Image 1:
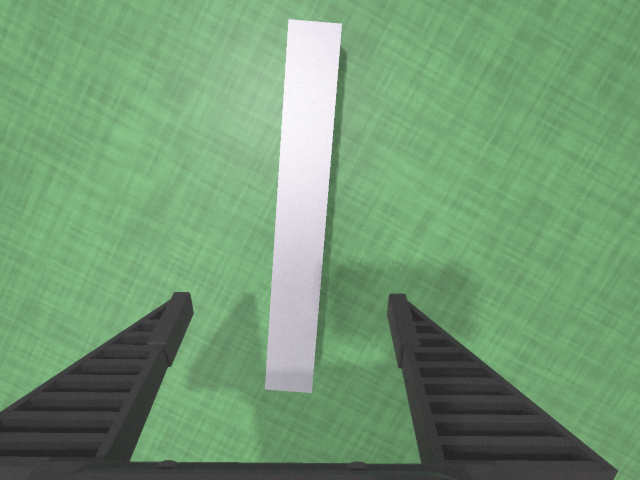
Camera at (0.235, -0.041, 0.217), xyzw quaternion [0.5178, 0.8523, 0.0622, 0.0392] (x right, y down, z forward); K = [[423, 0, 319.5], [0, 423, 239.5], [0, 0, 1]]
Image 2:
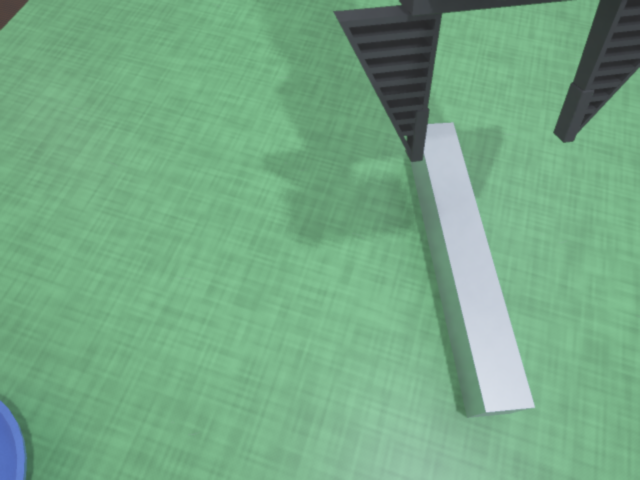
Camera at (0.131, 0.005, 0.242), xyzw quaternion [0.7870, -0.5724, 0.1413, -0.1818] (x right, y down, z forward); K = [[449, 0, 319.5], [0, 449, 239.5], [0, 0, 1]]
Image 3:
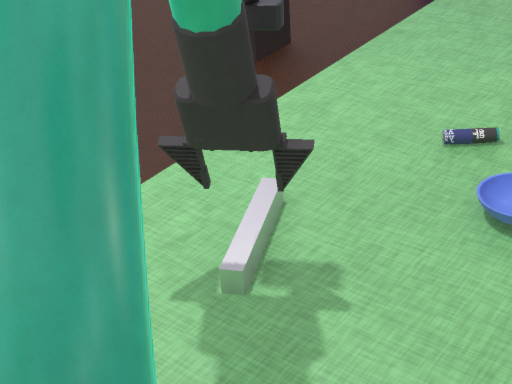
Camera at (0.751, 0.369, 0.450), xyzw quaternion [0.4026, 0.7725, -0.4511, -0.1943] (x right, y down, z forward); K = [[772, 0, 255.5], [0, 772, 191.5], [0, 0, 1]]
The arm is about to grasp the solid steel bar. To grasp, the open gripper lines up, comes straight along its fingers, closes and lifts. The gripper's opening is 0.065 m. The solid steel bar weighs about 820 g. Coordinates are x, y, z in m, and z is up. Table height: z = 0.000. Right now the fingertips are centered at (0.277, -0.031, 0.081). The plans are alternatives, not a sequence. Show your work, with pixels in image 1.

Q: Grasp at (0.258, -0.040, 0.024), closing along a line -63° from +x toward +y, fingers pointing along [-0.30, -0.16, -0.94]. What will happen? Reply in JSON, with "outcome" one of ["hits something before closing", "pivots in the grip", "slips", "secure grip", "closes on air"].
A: Open fingertips: (230, 221) and (371, 222)
Their height above the table: 0.024 m
Way in: clear.
The fingers overlap it by 0.006 m from their tips.
Width at the pads: 0.022 m
Once gripped, the pads press on it about 5° from head-on.
Weight: about 820 g
Center of mass: (302, 215)
The pads can hold that.
Answer: {"outcome": "secure grip"}

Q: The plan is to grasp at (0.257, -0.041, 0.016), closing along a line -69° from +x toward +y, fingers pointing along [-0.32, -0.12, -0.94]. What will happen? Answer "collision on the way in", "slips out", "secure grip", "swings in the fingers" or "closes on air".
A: Open fingertips: (232, 209) and (368, 225)
Their height above the table: 0.016 m
Way in: clear.
The fingers overlap it by 0.014 m from their tips.
Width at the pads: 0.022 m
Once gripped, the pads press on it head-on.
Weight: about 820 g
Center of mass: (302, 215)
The pads can hold that.
Answer: secure grip

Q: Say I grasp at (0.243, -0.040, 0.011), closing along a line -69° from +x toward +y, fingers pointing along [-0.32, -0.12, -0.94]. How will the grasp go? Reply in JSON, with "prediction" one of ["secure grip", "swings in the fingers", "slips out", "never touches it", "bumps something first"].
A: Open fingertips: (247, 184) and (380, 200)
Their height above the table: 0.011 m
Way in: clear.
The fingers overlap it by 0.020 m from their tips.
Width at the pads: 0.022 m
Once gripped, the pads press on it head-on.
Weight: about 820 g
Center of mass: (302, 215)
The pads can hold that.
Answer: {"prediction": "secure grip"}

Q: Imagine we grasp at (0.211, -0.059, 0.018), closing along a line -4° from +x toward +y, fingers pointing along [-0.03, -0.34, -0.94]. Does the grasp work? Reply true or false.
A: Open fingertips: (273, 173) and (348, 48)
Their height above the table: 0.018 m
Way in: a finger hits the solid steel bar at (281, 191).
Answer: false

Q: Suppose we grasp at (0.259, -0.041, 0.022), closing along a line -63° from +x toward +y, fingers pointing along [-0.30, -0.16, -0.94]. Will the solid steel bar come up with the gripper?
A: Open fingertips: (227, 223) and (367, 224)
Their height above the table: 0.022 m
Way in: clear.
The fingers overlap it by 0.007 m from their tips.
Width at the pads: 0.023 m
Once gripped, the pads press on it about 5° from head-on.
Weight: about 820 g
Center of mass: (302, 215)
The pads can hold that.
Answer: Yes

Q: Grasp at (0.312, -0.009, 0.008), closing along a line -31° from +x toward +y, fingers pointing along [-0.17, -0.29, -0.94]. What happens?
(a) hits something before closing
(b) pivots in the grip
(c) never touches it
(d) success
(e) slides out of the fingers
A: Open fingertips: (255, 369) and (360, 306)
Their height above the table: 0.008 m
Way in: clear.
The fingers overlap it by 0.023 m from their tips.
Width at the pads: 0.033 m
Once gripped, the pads press on it about 15° from head-on.
Weight: about 820 g
Center of mass: (302, 215)
That's more twist than the pads can resist.
Answer: b
